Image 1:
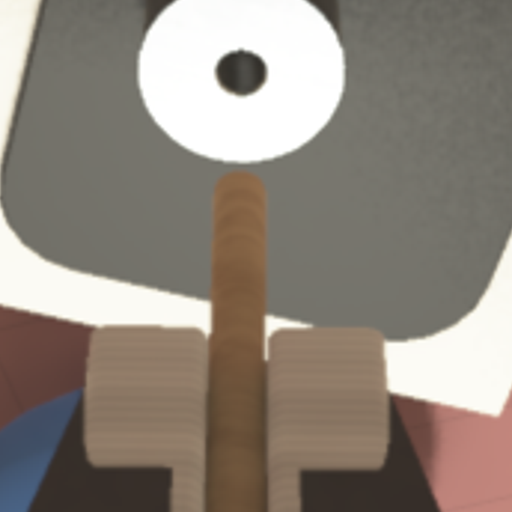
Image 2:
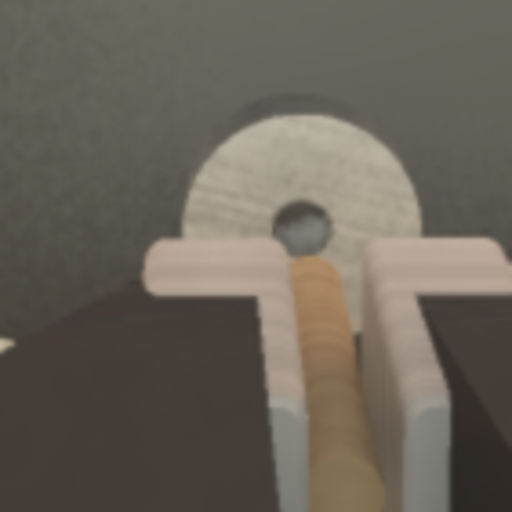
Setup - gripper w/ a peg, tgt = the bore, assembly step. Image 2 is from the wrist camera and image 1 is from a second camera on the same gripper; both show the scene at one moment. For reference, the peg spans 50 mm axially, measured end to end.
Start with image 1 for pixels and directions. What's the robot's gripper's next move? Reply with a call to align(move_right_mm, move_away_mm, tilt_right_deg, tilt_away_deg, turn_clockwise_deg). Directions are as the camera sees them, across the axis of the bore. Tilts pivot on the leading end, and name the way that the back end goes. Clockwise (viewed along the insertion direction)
align(0.0, 0.0, 0, 0, 0)
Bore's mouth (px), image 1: [241, 73]
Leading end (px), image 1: [239, 193]
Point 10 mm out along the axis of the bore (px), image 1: [240, 128]
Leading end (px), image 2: [310, 286]
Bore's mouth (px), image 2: [302, 231]
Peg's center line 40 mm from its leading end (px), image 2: [334, 443]
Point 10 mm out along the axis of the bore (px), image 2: [306, 256]
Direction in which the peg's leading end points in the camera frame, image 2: [-0.02, -0.14, 0.99]
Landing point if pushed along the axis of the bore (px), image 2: [302, 230]
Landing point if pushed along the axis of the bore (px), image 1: [241, 73]
